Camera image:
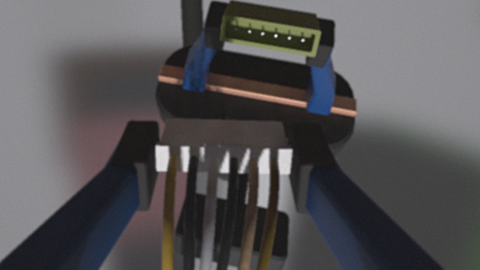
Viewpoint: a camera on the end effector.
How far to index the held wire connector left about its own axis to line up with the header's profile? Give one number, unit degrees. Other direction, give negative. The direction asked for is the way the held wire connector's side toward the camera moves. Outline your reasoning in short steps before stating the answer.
Across its leading end, its midline runs from (166, 128) to (281, 131)
Matched to the header, that would run from (166, 123) to (280, 136)
So it's rolled about 6° left
So: -6
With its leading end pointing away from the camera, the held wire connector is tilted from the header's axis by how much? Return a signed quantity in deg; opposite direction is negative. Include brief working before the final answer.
If it were straight, the held wire connector would be seen about 37° from end-on
It's seen about 34° from end-on
Its rear end leans 37 - 34 = 3° towards the camera, so its leading end points away from the camera
So: +3
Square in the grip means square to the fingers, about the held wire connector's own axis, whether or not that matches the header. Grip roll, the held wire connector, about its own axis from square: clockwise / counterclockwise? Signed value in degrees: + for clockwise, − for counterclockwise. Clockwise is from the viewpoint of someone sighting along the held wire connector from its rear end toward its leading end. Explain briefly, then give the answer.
Across its leading end, its midline runs from (166, 128) to (281, 131)
Square in the fingers, that would run from (166, 129) to (281, 131)
So it's rolled about 1° clockwise
So: +1
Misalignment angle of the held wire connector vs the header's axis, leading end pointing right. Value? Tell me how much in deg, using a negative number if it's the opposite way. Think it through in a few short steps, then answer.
Leading end at (224, 130)
10 mm back along its center line: (223, 148)
If it were straight, that would be at (219, 149)
The difference has a component of 4.1 px right
At about 3.17 px/mm, that's 4.1 / 3.17 = 1.3 mm
Its rear end leans asin(1.3 / 10) = 7° that way, so its leading end points left
So: -7
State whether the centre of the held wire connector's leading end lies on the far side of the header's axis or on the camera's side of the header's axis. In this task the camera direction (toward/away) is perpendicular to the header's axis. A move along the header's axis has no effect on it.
Far side
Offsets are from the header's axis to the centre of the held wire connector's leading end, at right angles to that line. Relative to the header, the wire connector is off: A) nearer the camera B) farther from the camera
B
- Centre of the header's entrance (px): (269, 36)
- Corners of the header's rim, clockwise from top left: (226, 19), (316, 34), (311, 52), (224, 37)
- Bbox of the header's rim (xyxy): [224, 19, 316, 52]
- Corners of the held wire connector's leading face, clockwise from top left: (166, 117), (282, 121), (280, 142), (166, 139)
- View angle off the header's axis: 22°
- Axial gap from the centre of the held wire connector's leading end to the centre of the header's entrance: 50.9 mm
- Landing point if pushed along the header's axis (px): (239, 64)
